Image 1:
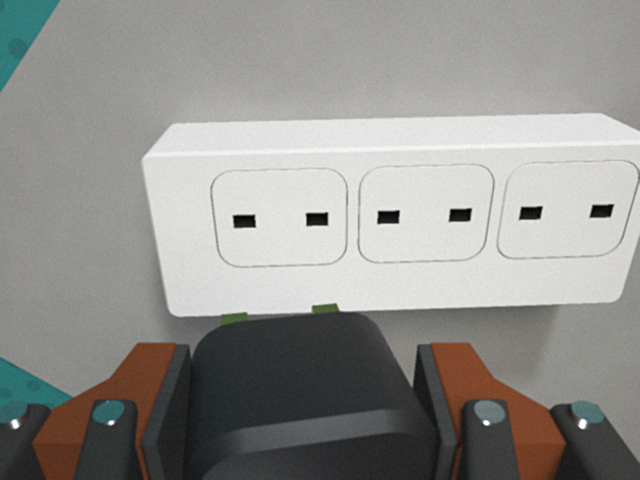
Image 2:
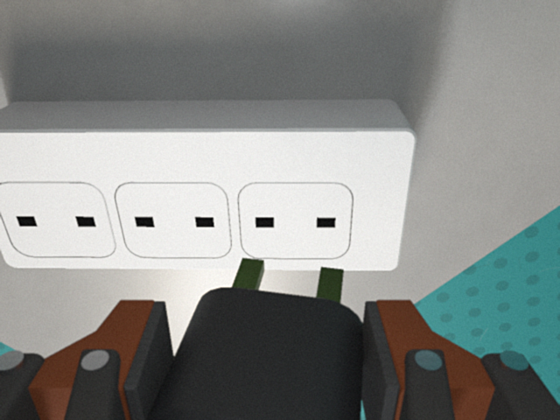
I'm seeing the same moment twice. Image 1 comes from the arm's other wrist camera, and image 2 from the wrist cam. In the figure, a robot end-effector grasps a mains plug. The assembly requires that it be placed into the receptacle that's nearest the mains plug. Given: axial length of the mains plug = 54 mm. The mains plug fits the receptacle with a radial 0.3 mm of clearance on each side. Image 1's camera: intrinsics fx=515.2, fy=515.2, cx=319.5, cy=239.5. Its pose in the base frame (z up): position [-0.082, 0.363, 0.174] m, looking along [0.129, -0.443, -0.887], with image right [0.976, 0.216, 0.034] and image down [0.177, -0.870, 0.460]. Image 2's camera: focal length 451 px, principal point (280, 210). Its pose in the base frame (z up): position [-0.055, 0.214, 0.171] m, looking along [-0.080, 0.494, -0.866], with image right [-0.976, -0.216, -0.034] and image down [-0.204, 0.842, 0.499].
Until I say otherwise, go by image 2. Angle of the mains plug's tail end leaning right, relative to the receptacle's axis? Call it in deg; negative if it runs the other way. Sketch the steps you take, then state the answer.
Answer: Tip at (292, 267)
30 mm back along its center line: (271, 357)
If it were straight, that would be at (291, 350)
The difference has a component of 19.9 px left
At about 4.48 px/mm, that's 19.9 / 4.48 = 4.4 mm
Its tail end leans asin(4.4 / 30) = 8° that way, so its tip points right
=> -8
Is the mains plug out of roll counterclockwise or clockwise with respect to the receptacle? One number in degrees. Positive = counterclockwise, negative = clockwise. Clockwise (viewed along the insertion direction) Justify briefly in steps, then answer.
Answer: Across its tip, its midline runs from (243, 261) to (343, 273)
Matched to the receptacle, that would run from (243, 262) to (343, 272)
So it's rolled about 1° clockwise
=> -1
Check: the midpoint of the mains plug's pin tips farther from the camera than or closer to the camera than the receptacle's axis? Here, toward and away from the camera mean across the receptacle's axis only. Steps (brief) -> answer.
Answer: Image 2: tip at (292, 267), receptacle at (295, 222)
Image 1: tip at (279, 314), receptacle at (280, 220)
Let g be the gap along the axis, d the offset away from image 2's camera, and s the offset to the right in image 2
s ≈ -0.7 mm
In image 2 it looks 12.4 mm out along the axis: 0.52 g + 0.85 d = 12.4
In image 1 it looks 23.2 mm out along the axis: 0.43 g - 0.9 d + 0.1 s = 23.2
Solving: g = 37.1 mm, d = -8.1 mm
=> Closer
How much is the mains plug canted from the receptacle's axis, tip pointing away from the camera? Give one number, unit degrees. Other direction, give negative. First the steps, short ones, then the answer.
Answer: Tip at (292, 267)
30 mm back along its center line: (271, 357)
If it were straight, that would be at (291, 350)
The difference has a component of 9.3 px farther from the camera
At about 3.17 px/mm, that's 9.3 / 3.17 = 2.9 mm
Its tail end leans asin(2.9 / 30) = 6° that way, so its tip points closer to the camera
=> -6
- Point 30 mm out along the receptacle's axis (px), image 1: (276, 271)
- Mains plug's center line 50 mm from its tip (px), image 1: (314, 471)
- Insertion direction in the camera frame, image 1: [-0.03, -0.46, 0.89]
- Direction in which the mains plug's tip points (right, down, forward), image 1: [-0.18, -0.36, 0.91]
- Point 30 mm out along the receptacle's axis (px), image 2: (294, 274)
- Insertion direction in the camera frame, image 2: [0.03, -0.50, 0.87]
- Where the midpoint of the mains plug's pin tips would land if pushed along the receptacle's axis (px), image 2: (293, 202)
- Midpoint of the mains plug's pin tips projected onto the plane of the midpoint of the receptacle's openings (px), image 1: (284, 244)
